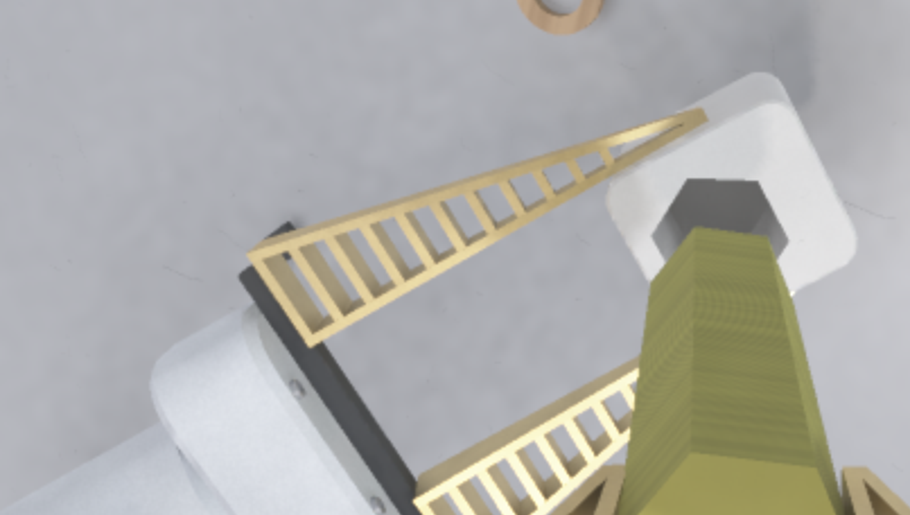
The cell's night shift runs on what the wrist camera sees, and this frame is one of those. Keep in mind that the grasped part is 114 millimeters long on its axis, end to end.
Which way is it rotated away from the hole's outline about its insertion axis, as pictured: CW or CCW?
CW
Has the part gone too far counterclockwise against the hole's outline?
No
